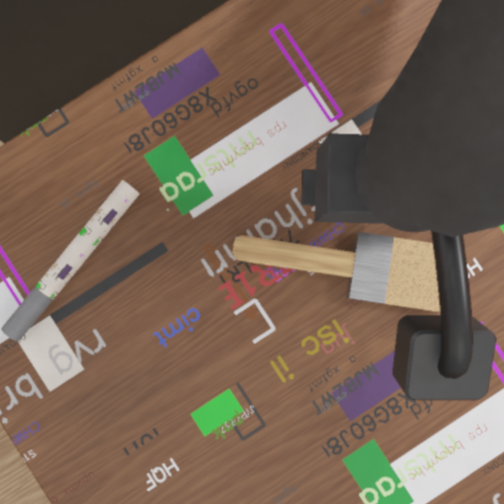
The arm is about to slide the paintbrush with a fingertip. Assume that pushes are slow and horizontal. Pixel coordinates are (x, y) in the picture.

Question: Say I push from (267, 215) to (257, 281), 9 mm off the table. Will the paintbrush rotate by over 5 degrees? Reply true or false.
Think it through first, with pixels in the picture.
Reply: In the picture, it goes mostly down.
The center of mass is at (360, 266).
The push's line passes left of the center of mass.
Pushing down, left of the center of mass, turns it counterclockwise.
Answer: true
